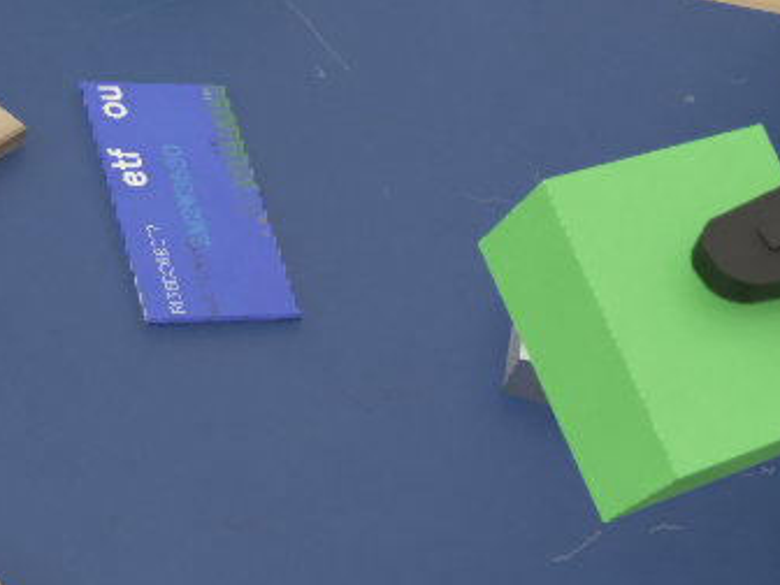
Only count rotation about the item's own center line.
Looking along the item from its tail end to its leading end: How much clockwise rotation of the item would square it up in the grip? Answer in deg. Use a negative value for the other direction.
18
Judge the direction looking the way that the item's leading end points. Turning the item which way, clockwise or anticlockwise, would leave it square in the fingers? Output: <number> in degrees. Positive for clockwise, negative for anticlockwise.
18
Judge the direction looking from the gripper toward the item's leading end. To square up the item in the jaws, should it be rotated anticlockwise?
no
